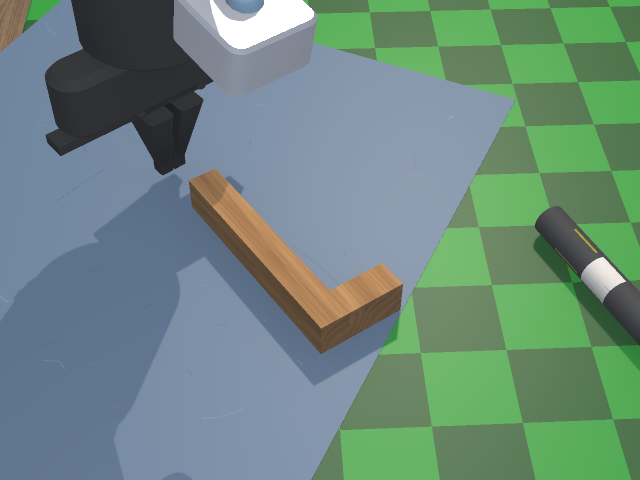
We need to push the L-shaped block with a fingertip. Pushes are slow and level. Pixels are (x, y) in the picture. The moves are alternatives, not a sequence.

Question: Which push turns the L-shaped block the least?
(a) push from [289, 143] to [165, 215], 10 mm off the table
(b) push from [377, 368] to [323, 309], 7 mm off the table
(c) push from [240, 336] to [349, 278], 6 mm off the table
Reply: (b)

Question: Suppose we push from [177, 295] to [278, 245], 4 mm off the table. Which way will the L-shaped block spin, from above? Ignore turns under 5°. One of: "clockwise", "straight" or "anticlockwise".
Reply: clockwise

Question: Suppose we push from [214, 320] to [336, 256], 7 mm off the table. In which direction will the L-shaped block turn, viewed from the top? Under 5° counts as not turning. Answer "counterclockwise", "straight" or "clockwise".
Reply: counterclockwise
